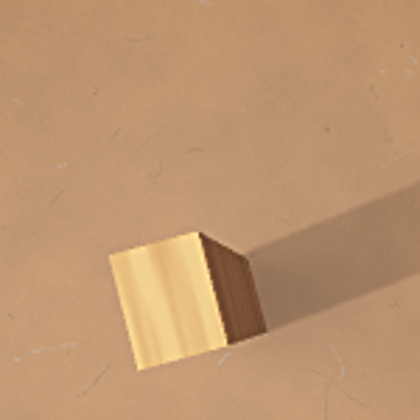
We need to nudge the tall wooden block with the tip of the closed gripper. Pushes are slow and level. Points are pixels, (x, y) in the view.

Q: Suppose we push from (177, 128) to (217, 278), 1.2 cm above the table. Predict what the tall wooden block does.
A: It slides along with almost no turn.
